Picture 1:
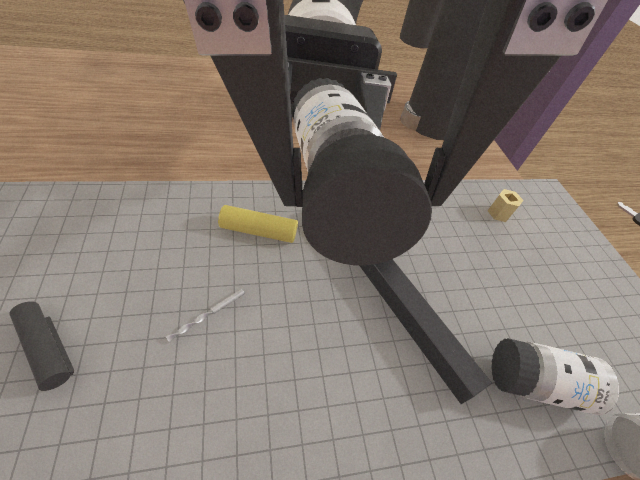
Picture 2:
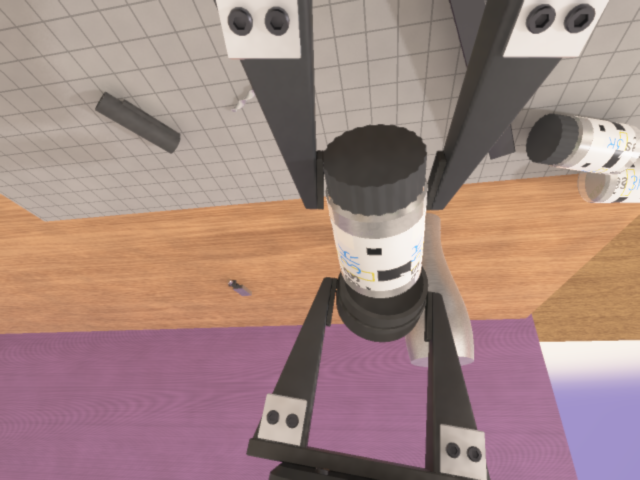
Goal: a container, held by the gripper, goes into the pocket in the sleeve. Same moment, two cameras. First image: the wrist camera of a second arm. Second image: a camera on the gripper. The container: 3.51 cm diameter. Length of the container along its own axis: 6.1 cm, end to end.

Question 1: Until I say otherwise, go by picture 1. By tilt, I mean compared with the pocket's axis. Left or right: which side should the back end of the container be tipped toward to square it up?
Right
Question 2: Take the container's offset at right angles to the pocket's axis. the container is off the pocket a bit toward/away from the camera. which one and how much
toward, 1.8 mm
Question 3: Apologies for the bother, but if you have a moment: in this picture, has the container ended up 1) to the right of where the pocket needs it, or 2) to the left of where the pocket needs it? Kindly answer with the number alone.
2
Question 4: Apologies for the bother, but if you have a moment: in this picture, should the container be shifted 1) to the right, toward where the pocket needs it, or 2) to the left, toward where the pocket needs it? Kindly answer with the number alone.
1
